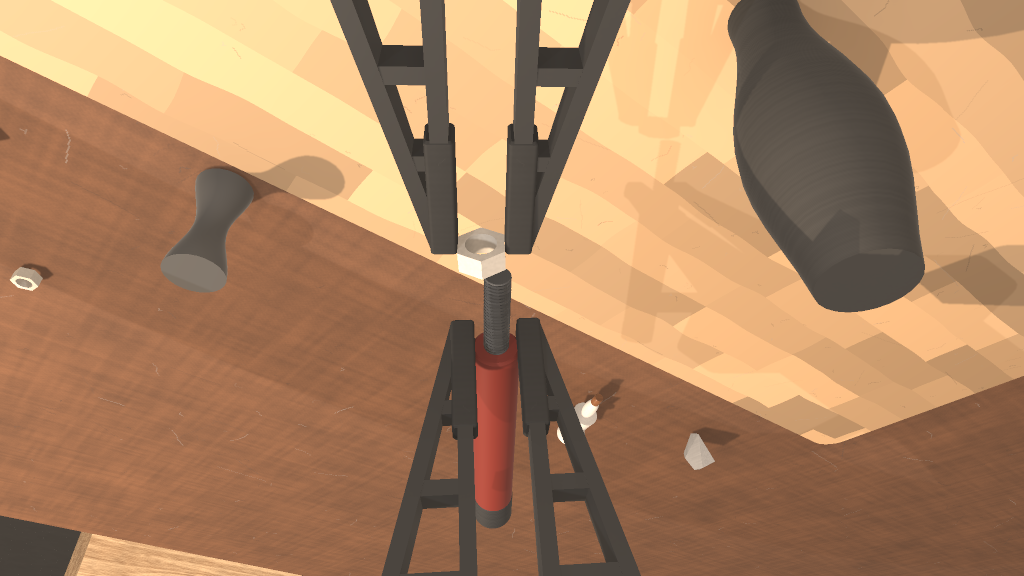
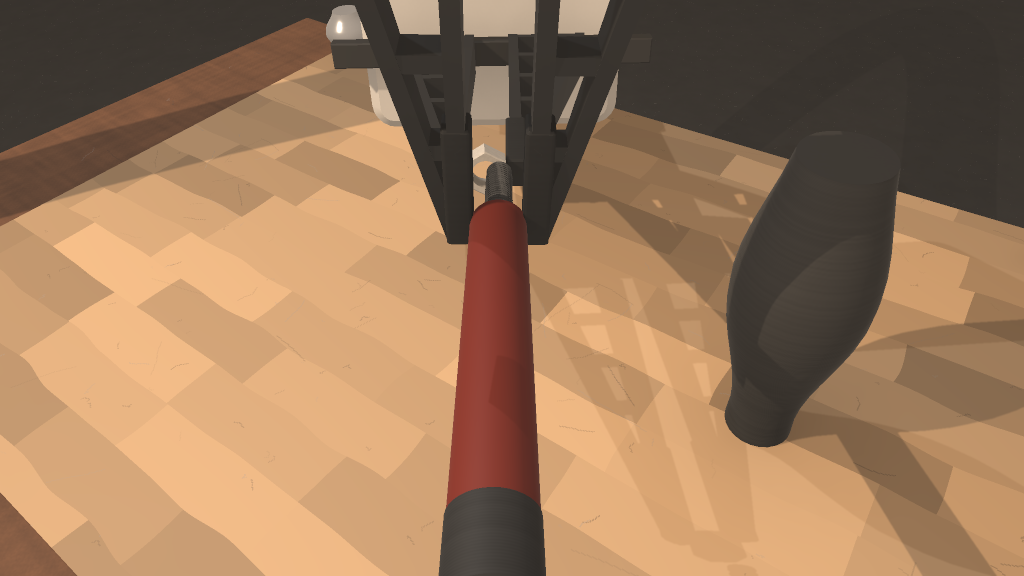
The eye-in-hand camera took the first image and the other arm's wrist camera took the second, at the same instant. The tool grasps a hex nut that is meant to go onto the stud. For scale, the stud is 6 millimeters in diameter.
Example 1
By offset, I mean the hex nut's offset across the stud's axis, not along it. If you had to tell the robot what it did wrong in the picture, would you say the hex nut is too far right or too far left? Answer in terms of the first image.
I'd say it's too far left.
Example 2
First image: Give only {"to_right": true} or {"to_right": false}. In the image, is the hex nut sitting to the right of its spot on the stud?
{"to_right": false}
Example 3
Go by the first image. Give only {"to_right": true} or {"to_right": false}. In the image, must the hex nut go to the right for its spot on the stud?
{"to_right": true}
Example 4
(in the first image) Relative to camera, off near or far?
Far
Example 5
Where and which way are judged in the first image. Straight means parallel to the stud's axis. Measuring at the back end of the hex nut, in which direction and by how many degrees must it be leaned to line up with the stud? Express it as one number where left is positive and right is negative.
-3.3°
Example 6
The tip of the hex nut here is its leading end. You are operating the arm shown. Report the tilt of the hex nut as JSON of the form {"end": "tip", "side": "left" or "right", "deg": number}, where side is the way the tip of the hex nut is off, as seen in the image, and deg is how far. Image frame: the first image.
{"end": "tip", "side": "right", "deg": 3.3}
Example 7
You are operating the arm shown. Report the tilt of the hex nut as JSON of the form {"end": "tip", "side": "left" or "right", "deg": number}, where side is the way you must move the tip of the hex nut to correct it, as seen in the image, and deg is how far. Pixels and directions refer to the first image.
{"end": "tip", "side": "left", "deg": 3.3}
